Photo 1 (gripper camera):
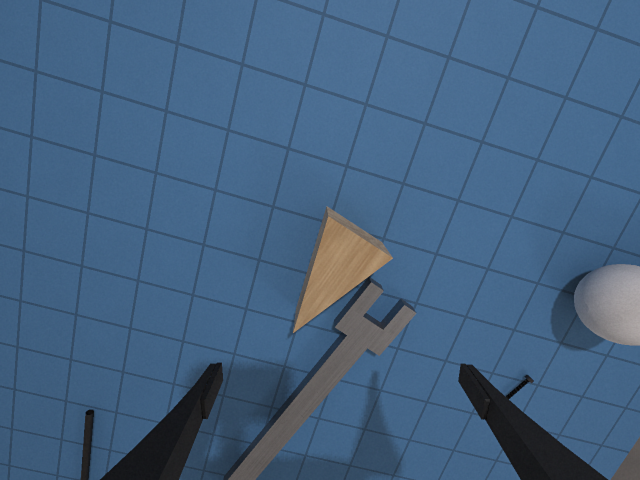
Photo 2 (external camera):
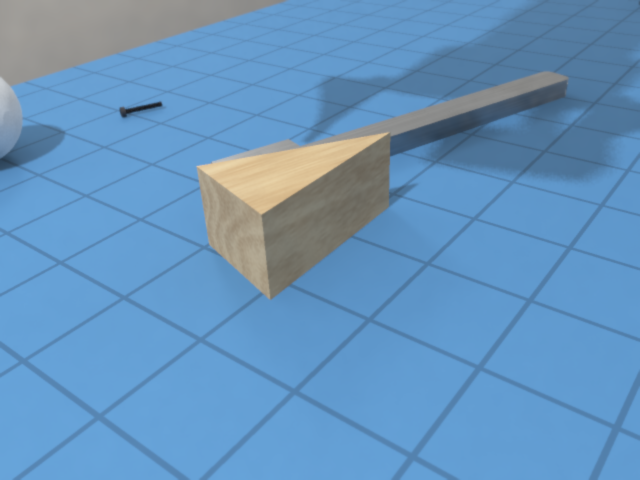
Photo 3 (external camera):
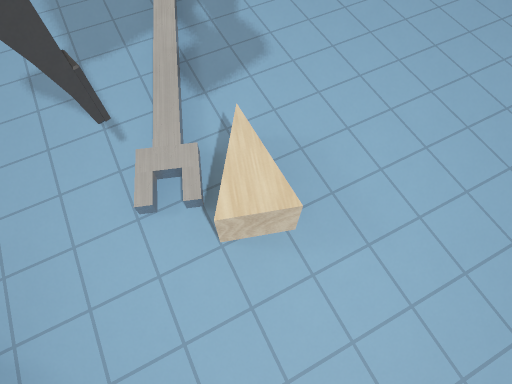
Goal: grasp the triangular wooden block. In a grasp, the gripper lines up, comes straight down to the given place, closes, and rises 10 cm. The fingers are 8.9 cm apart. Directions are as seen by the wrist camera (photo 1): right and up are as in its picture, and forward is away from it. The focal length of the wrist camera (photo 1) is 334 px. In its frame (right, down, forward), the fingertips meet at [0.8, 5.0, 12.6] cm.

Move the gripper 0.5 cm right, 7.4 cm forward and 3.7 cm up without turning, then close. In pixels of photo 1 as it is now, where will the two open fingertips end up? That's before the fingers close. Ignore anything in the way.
[267, 259] and [416, 260]

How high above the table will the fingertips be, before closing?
1.4 cm

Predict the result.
It's held firmly, and lifts cleanly.
